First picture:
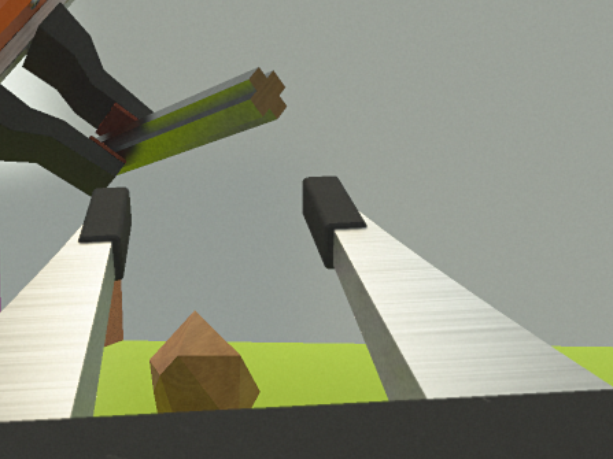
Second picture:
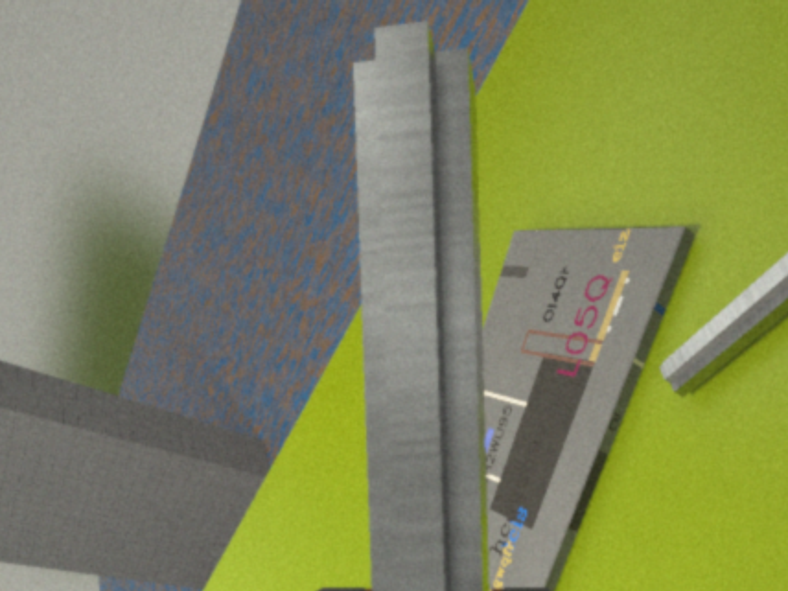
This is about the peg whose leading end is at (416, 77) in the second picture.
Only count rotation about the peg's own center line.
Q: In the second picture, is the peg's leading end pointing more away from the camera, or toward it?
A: away

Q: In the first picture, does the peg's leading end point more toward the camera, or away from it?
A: toward

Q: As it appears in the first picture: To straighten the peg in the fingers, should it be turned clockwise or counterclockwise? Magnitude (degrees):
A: counterclockwise, 6 degrees
